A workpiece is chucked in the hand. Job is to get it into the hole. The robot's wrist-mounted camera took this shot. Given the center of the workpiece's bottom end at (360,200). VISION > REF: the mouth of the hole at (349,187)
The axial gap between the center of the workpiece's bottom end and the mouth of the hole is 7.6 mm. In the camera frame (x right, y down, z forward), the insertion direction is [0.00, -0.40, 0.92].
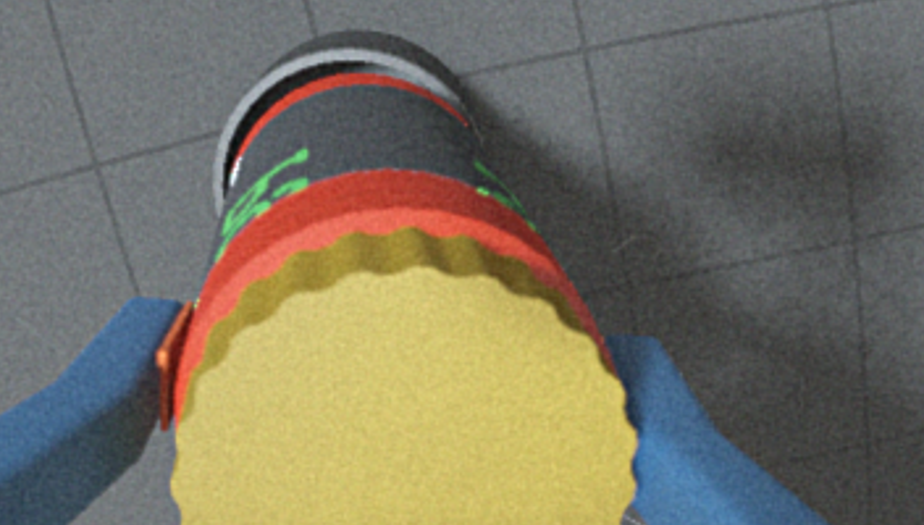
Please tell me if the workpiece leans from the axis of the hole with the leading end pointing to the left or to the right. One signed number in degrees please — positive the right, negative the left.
-5.6

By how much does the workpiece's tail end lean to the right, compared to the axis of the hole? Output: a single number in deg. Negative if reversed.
+5.6

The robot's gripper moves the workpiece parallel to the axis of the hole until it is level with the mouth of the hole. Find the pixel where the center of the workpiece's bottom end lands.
(363,189)

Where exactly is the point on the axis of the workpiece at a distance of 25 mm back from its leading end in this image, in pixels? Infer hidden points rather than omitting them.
(367,243)

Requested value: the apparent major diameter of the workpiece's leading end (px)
237

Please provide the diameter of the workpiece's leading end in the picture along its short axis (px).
226
